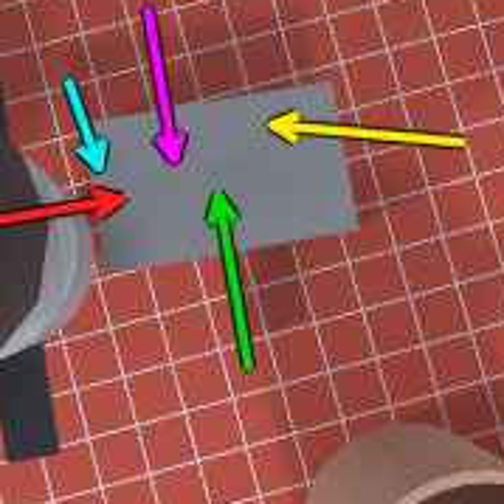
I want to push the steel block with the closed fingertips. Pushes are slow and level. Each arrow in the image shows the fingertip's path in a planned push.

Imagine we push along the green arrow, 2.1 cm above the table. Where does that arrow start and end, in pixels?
From [248, 366] to [218, 196]

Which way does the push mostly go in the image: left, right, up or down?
up

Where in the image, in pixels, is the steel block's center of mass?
[217, 180]

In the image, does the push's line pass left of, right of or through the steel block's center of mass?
Through it

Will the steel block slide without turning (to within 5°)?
Yes.
